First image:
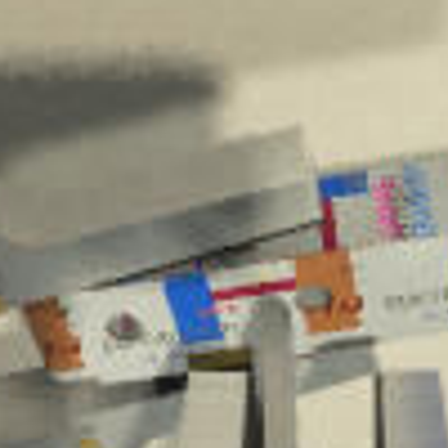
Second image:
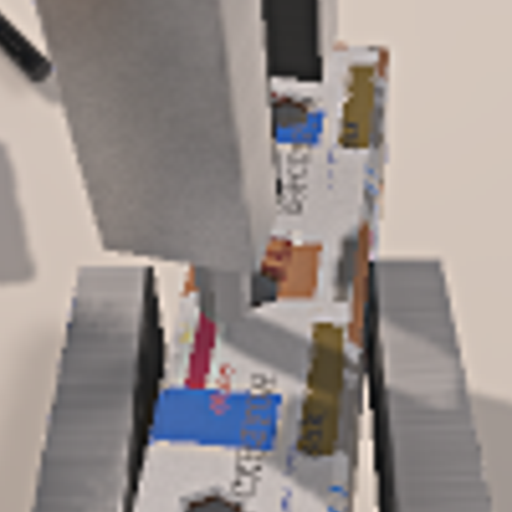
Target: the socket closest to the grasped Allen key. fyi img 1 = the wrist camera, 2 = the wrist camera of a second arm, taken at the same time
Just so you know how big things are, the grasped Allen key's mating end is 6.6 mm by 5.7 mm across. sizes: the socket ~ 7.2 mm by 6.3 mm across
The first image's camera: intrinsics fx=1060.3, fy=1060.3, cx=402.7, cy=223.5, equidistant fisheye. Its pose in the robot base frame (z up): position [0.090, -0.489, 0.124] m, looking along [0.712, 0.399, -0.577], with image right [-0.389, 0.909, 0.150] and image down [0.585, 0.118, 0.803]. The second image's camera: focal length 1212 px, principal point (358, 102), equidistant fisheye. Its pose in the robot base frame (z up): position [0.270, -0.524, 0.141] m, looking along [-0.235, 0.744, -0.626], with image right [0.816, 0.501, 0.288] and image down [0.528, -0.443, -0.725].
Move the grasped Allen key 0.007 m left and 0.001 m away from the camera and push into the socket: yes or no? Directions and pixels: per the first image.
No. That move goes the wrong way. Roll the grasped Allen key 7° counterclockwise, as seen from its tail end. Shift the grasped Allen key 0.007 m right and 0.001 m away from the camera. Then push it straight in.
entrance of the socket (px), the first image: (312, 301)
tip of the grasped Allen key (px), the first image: (272, 310)
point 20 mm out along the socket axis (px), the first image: (319, 383)
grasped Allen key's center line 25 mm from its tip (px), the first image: (275, 418)
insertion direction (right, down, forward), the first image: [-0.12, -0.61, 0.78]
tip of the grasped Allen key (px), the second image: (225, 307)
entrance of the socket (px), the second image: (253, 284)
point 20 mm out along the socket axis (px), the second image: (244, 169)
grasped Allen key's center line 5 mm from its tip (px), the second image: (222, 280)
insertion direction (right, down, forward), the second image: [-0.01, 0.77, 0.64]
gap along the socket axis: 0.003 m
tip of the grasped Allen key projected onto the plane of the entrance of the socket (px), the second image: (227, 324)
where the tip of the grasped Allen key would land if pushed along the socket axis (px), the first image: (272, 298)

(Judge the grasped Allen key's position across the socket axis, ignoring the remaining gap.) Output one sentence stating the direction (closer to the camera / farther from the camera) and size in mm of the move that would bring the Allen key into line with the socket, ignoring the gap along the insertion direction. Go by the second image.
Move it 6 mm farther from the camera.

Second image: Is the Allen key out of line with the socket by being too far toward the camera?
Yes
